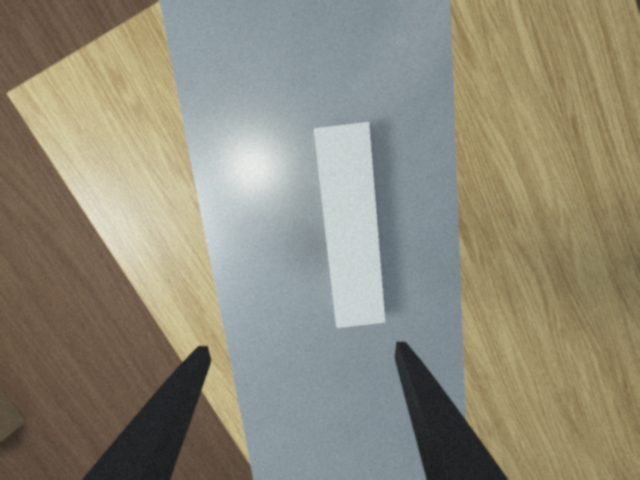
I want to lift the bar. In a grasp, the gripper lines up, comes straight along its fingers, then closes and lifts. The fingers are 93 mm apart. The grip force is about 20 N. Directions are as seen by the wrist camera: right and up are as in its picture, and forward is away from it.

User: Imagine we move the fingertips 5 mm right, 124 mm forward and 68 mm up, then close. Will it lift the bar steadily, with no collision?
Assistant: No.

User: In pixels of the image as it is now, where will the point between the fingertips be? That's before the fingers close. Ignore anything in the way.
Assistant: [315, 226]

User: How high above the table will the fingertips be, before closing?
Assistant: 5 mm

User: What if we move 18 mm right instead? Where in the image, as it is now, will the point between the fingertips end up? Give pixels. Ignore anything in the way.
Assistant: [337, 350]

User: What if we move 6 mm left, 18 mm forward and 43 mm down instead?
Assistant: [293, 416]

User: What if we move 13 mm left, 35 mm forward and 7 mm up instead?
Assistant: [285, 318]

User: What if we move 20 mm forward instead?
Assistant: [304, 337]

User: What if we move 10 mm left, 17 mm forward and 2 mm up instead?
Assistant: [286, 335]

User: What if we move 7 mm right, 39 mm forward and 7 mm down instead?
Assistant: [317, 339]

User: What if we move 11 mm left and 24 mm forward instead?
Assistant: [285, 335]

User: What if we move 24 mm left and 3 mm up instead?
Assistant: [254, 345]
